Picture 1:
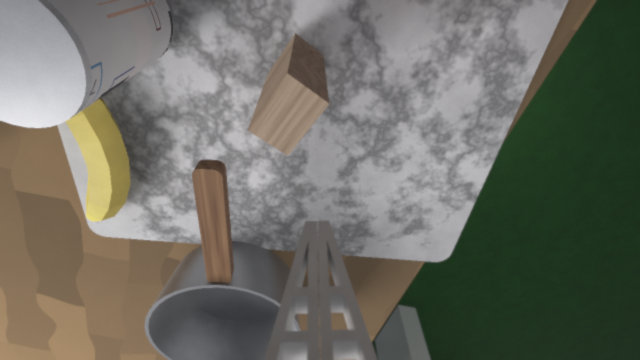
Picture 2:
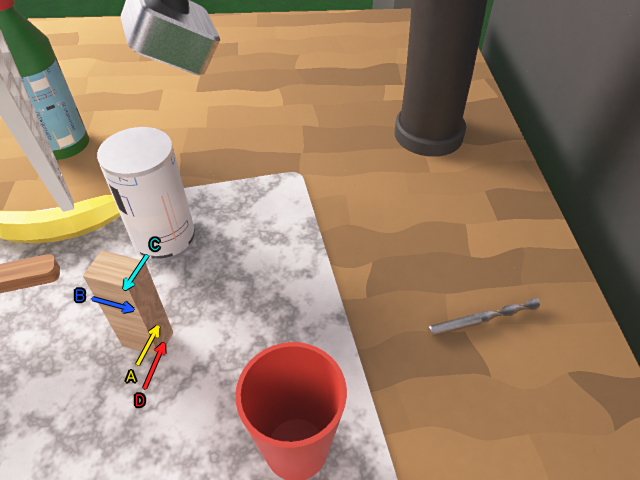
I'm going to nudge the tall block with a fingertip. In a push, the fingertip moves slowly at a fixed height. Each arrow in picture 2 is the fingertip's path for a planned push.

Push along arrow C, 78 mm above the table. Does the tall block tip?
Yes.
